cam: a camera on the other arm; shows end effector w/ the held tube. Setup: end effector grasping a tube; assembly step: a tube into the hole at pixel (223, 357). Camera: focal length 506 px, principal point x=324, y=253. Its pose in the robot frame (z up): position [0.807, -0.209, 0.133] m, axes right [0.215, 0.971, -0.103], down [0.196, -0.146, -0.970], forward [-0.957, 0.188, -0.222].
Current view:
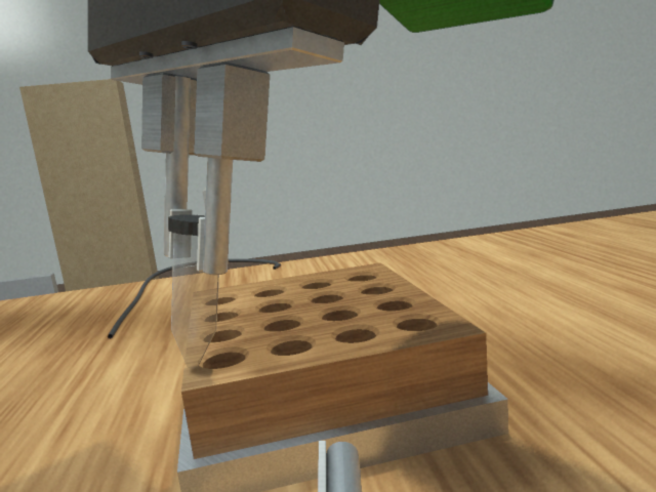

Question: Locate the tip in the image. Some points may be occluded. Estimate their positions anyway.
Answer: x=192, y=366
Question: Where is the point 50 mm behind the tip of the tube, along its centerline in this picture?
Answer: x=197, y=246
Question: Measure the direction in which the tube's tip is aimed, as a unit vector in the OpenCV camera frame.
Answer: [-0.08, 0.98, 0.18]
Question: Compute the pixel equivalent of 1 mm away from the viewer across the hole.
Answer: 0.9
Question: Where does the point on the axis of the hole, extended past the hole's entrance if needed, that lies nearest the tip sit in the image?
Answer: x=222, y=352
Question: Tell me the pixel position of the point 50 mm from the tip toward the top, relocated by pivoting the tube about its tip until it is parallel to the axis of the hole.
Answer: x=171, y=247
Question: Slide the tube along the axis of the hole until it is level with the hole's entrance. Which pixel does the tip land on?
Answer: x=193, y=370
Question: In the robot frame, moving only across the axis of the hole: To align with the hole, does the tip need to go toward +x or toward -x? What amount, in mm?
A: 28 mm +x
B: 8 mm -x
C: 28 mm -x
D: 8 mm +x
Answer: B
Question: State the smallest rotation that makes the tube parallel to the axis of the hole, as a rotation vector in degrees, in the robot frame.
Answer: [11, 0, 0]
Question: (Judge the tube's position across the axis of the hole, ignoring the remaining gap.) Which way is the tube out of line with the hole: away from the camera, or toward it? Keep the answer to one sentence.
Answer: It is out of line toward the camera.
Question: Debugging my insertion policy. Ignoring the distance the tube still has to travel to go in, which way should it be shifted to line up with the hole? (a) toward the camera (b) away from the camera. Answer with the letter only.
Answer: b
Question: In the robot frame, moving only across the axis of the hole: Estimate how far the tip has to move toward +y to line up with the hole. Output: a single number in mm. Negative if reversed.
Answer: +13
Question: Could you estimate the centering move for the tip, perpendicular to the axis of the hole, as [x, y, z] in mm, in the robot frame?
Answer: [-8.4, 12.5, 0.0]
